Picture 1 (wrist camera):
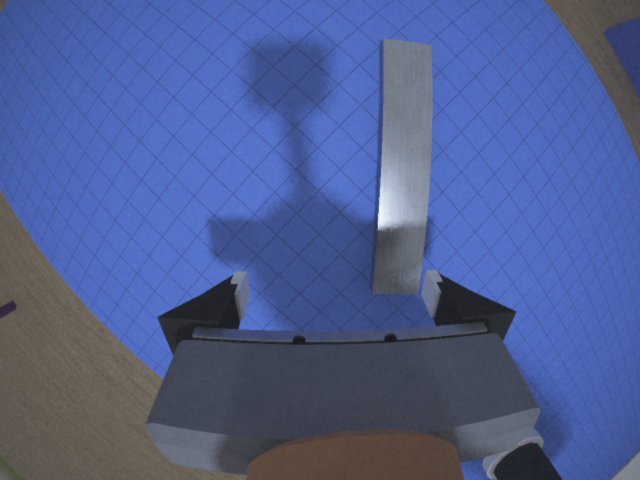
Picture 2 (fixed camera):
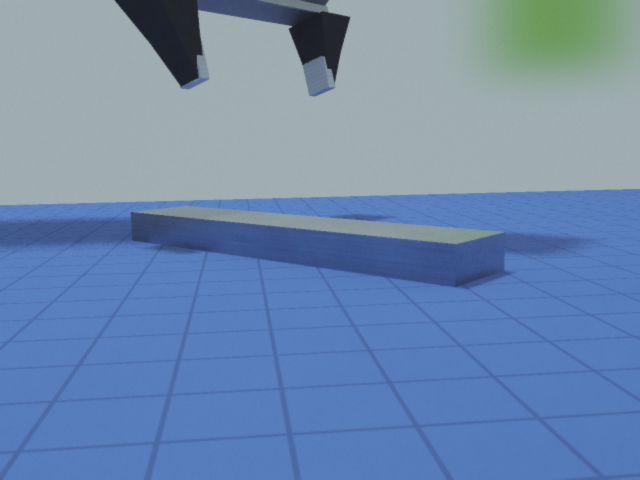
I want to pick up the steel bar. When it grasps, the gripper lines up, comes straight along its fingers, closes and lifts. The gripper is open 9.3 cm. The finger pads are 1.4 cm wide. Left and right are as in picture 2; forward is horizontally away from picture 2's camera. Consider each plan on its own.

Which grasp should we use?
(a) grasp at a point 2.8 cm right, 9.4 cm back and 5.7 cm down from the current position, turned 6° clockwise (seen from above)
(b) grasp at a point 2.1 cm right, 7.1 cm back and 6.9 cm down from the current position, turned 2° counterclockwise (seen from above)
(b)

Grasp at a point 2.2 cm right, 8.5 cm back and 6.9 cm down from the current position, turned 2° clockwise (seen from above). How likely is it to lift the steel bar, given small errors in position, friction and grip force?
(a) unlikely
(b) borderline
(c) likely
c

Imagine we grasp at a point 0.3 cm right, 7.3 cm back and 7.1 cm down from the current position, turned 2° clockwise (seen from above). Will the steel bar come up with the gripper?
Yes.

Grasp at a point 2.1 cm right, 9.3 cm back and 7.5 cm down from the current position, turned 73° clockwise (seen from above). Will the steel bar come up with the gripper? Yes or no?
No

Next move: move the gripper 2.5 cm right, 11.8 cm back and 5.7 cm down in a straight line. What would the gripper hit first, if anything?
Nothing

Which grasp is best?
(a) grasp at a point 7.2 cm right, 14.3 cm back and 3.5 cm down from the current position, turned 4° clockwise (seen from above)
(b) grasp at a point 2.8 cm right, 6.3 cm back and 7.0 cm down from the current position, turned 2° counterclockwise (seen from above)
(b)

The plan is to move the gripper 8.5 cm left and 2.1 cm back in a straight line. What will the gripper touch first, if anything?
Nothing

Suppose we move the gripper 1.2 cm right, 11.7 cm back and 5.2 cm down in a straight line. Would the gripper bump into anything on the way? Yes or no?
No
